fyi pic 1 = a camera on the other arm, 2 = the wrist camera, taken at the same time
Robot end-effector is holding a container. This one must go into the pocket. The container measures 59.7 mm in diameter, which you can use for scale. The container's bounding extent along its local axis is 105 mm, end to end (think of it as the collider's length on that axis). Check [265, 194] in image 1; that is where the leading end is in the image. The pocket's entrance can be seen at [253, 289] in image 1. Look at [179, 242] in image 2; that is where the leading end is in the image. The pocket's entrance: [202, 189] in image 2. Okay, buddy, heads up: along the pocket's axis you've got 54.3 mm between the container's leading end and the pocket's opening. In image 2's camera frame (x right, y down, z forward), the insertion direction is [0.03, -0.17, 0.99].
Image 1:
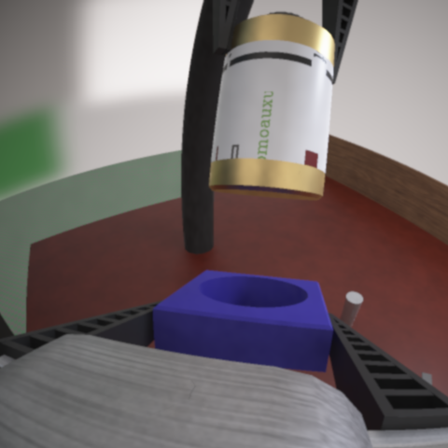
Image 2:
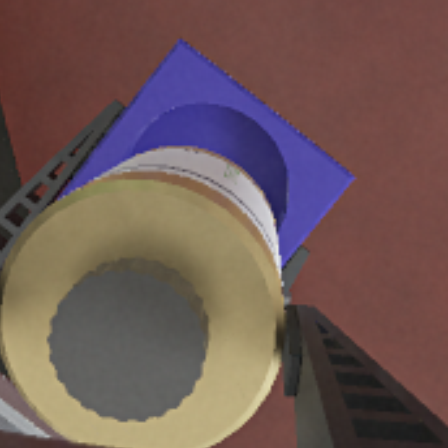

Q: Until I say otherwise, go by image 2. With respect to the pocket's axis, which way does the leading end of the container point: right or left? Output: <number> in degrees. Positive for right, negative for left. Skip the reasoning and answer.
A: 0
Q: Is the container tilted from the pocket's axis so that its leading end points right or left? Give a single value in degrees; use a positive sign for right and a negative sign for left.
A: 0
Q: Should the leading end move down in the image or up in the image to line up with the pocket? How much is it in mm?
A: up, 9 mm
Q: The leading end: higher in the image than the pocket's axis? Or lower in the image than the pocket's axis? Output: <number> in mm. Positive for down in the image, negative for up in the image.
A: 9
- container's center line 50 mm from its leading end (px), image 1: [274, 105]
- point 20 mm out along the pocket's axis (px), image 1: [256, 255]
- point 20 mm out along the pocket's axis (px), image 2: [198, 197]
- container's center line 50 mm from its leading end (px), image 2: [160, 280]
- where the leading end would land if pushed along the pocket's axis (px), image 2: [194, 214]
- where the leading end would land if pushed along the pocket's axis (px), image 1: [257, 294]
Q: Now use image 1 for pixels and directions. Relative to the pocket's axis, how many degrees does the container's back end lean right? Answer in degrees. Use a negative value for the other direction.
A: 0
